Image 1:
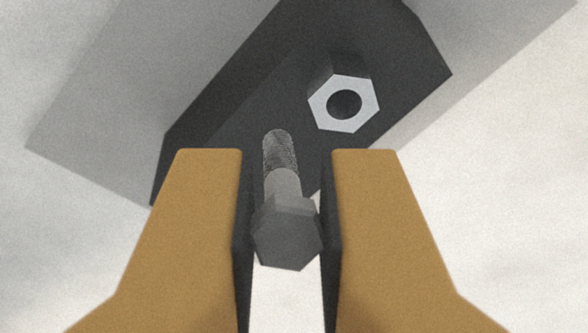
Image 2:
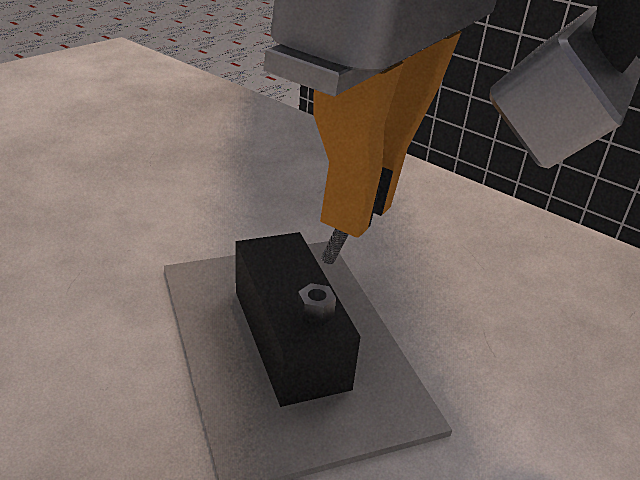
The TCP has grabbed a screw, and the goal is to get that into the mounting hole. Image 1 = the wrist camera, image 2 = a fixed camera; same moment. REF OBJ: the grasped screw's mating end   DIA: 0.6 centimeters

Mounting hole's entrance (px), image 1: [344, 104]
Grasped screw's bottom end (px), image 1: [277, 142]
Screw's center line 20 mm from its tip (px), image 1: [282, 184]
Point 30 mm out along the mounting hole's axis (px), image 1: [369, 206]
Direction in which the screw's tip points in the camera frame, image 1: [-0.06, -0.38, 0.92]
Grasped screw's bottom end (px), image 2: [327, 259]
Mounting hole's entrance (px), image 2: [317, 294]
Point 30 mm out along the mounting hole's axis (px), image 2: [322, 232]
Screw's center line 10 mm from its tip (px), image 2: [336, 242]
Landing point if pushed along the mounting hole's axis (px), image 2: [326, 273]
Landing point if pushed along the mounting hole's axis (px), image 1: [276, 121]
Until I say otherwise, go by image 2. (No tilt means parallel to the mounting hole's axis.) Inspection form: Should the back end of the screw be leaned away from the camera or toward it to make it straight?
The back end should be leaned 8° away from the camera.
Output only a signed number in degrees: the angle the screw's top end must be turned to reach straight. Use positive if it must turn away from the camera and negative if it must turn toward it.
8
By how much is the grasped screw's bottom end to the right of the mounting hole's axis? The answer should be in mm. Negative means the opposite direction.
2.9
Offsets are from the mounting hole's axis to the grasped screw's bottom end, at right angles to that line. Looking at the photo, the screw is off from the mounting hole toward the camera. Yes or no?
No
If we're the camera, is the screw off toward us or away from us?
away from us
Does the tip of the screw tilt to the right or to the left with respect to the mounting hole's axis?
Left
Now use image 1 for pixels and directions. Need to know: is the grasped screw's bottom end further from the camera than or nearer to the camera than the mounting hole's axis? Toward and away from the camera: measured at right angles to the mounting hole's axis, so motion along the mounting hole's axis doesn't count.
Further
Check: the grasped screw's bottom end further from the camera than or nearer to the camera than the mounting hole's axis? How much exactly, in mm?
1.3 mm further
